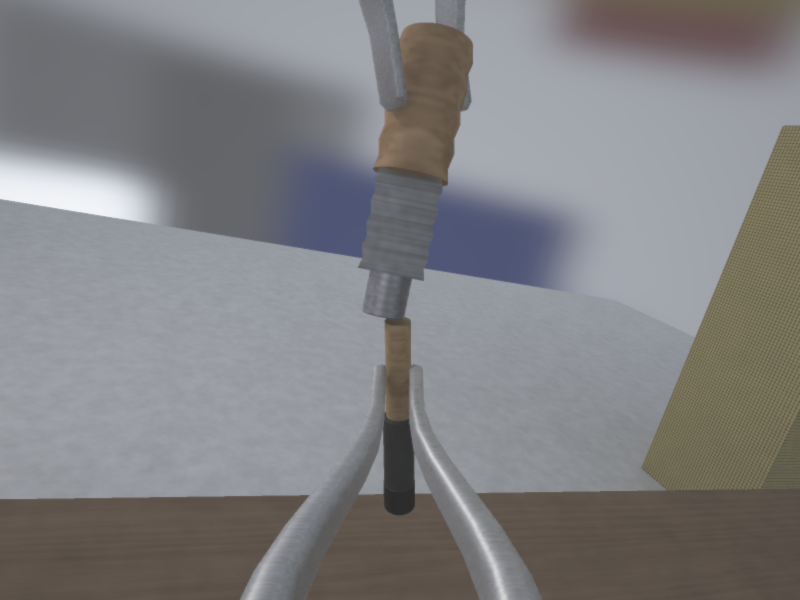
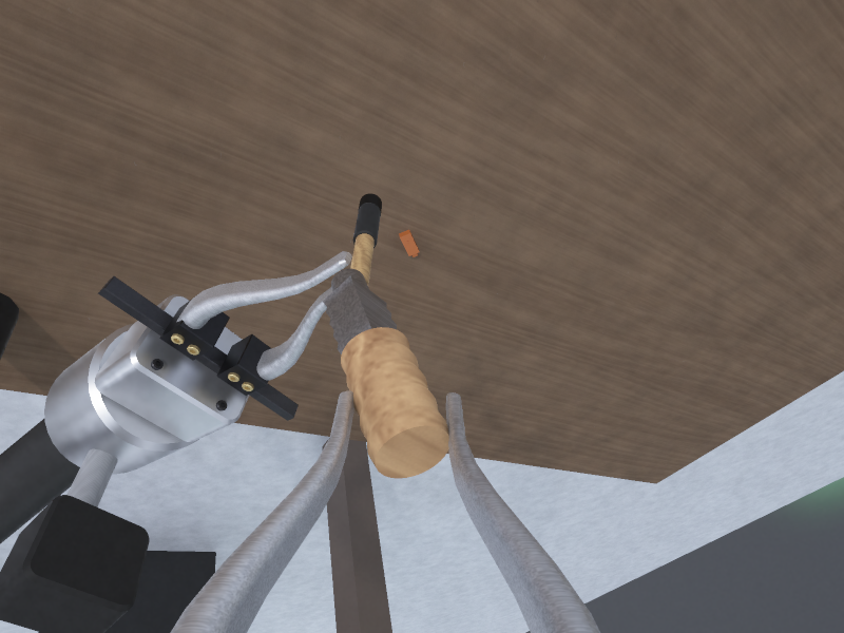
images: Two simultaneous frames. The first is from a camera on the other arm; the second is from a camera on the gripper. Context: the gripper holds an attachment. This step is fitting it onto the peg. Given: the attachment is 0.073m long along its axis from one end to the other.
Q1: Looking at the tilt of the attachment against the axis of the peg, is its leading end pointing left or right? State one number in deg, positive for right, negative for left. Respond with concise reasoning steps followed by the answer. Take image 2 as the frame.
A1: Leading end at (347, 282)
50 mm back along its center line: (387, 385)
If it were straight, that would be at (327, 391)
The difference has a component of 57.8 px right
At about 3.76 px/mm, that's 57.8 / 3.76 = 15.4 mm
Its back end leans asin(15.4 / 50) = 18° that way, so its leading end points left
=> -18
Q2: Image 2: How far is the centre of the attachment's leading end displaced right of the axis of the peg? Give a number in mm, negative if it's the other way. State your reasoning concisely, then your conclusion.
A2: Leading end at (347, 282), peg at (357, 285)
Gap along the axis ≈ 1.9 mm
Pushed straight on, it lands at (348, 279)
Its miss has a component of 10.4 px left
Scale that way ≈ 2.94 px/mm
Offset = 10.4 / 2.94 = 3.5 mm
=> -3.5
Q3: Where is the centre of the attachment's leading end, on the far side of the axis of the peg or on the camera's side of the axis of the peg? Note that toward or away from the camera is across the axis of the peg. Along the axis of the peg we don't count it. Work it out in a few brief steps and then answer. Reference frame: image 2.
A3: Image 2: leading end at (347, 282), peg at (357, 285)
Image 1: leading end at (382, 315), peg at (397, 320)
Let g be the gap along the axis, d the offset away from image 2's camera, and s the offset to the right in image 2
s ≈ -3.5 mm
In image 2 it looks -0.4 mm out along the axis: 0.59 g + 0.81 d + 0.01 s = -0.4
In image 1 it looks 1.5 mm out along the axis: 0.93 g - 0.28 d + 0.21 s = 1.5
Solving: g = 1.9 mm, d = -1.8 mm
=> Camera's side
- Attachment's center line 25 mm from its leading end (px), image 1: (401, 223)
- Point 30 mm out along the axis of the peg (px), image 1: (396, 210)
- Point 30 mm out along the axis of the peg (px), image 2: (348, 343)
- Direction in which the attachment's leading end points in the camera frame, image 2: [-0.32, -0.60, 0.74]
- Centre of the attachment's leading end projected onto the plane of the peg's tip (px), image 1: (383, 321)
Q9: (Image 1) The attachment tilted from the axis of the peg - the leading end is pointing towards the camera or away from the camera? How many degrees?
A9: Towards, 14°
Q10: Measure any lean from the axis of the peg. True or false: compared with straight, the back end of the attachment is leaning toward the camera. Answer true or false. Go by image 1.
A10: false
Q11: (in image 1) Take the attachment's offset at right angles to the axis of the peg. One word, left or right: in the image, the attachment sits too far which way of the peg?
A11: left
